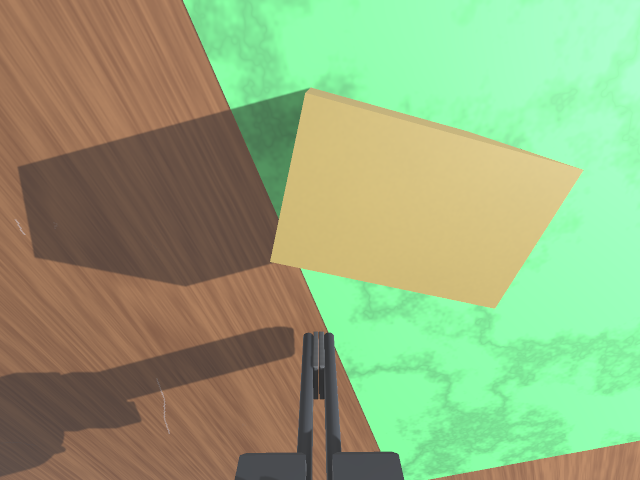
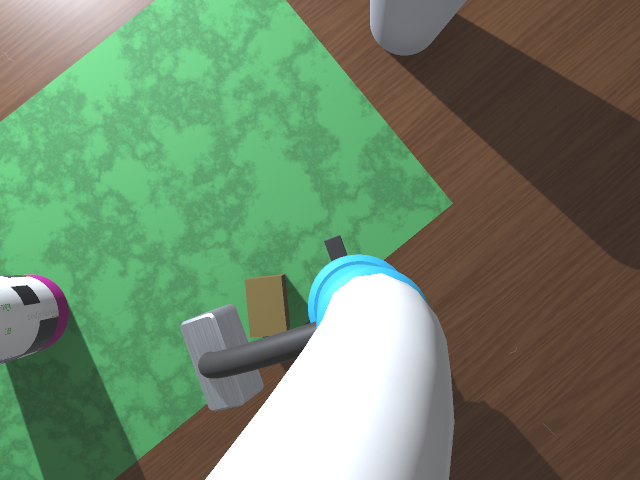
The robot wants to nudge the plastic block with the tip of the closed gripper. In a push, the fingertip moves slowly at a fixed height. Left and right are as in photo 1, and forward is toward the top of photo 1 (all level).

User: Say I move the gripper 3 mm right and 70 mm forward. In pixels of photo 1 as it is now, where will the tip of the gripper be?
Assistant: [329, 124]

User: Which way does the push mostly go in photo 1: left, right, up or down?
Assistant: up

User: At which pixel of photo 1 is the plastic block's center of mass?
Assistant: [390, 182]

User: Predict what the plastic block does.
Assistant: It slides, and turns clockwise by about 50° (seen from above).
